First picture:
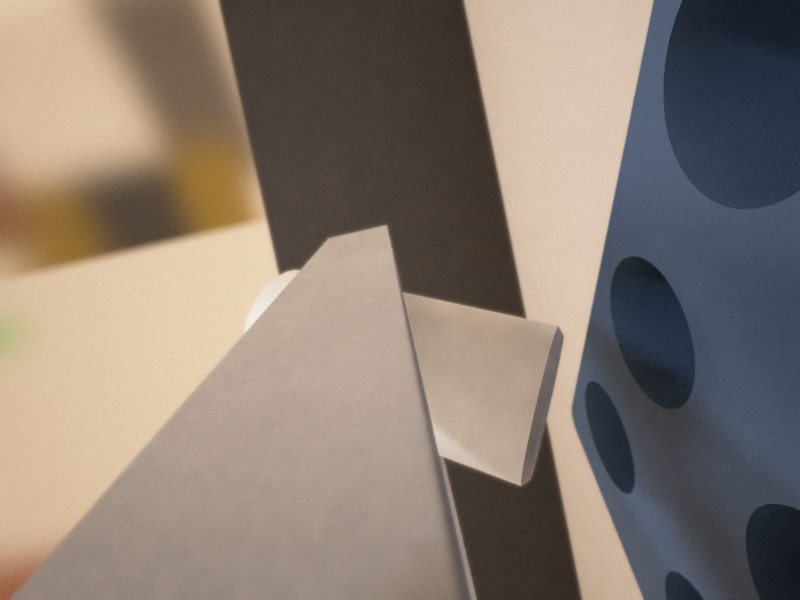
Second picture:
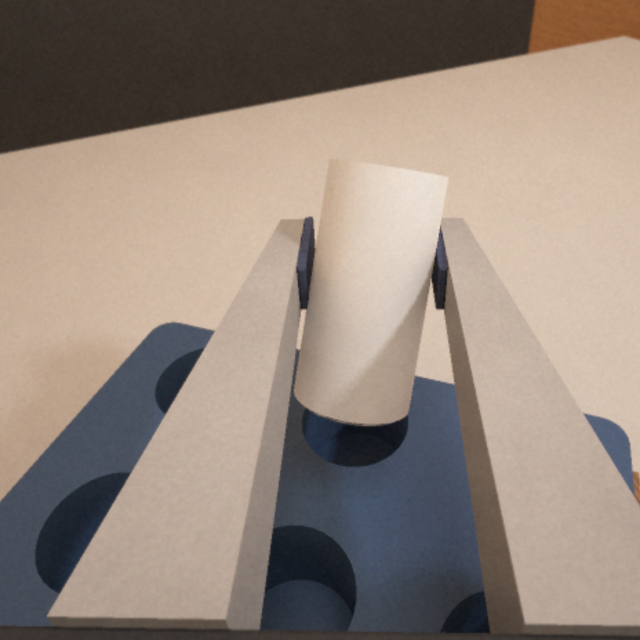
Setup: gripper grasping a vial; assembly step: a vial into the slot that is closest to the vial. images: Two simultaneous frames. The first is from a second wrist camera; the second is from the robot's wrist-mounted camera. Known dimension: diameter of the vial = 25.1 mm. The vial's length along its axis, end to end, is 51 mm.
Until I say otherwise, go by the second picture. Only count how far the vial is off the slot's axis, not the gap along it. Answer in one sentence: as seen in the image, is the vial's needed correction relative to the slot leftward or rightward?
Its needed correction is rightward.

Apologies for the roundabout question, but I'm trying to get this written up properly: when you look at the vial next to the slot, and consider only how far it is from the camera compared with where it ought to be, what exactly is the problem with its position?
It's too close to the camera

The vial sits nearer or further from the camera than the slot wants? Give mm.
Nearer, 13 mm.

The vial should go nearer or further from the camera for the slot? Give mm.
Further, 13 mm.

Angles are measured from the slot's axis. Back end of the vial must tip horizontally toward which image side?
Left

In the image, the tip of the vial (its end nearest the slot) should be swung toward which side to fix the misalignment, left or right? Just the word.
right

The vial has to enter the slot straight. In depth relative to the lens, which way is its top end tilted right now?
Away from the lens

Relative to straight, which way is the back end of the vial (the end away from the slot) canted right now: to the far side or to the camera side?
Far side

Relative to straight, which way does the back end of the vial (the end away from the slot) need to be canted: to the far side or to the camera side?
Camera side
